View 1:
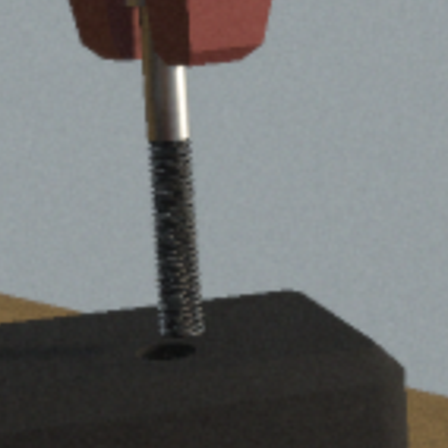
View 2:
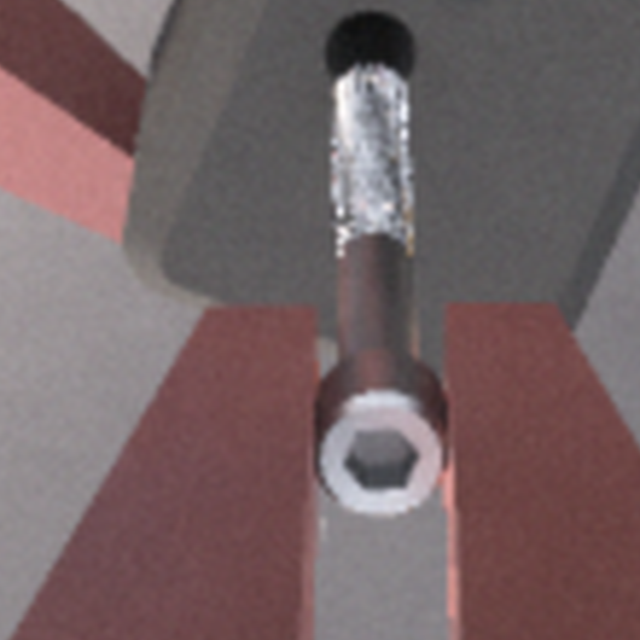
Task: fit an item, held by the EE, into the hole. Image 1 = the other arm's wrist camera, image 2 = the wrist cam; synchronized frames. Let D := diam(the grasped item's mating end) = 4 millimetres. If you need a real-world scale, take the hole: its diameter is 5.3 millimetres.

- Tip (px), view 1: (182, 332)
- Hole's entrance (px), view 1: (165, 351)
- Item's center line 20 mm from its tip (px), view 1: (167, 106)
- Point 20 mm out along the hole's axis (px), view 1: (153, 123)
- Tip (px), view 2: (369, 95)
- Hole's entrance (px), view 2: (370, 53)
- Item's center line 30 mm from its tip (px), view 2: (380, 421)
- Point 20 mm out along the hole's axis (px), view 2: (369, 249)
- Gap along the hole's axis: 1.3 mm
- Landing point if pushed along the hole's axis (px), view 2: (369, 83)
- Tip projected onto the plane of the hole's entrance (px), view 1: (182, 347)
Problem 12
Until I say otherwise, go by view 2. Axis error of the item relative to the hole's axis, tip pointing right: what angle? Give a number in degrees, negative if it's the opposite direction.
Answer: -1
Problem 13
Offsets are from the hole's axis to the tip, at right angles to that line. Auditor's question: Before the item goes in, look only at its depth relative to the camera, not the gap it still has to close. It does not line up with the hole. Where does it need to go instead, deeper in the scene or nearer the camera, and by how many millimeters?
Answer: Nearer the camera, 1.8 mm
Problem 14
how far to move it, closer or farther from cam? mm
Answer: closer, 1.8 mm
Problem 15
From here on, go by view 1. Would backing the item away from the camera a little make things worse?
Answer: Yes
